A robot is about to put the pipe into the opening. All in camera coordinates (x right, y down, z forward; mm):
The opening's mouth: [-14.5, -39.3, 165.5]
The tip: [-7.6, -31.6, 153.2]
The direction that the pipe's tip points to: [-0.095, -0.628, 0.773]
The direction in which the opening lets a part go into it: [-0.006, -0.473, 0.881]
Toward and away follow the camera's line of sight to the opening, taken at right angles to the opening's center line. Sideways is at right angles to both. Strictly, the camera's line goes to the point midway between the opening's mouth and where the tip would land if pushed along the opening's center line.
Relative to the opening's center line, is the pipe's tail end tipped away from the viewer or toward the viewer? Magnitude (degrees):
Away, 9.5°
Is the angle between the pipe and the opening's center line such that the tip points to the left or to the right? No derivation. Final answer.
Left
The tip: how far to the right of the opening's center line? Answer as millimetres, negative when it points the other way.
+7
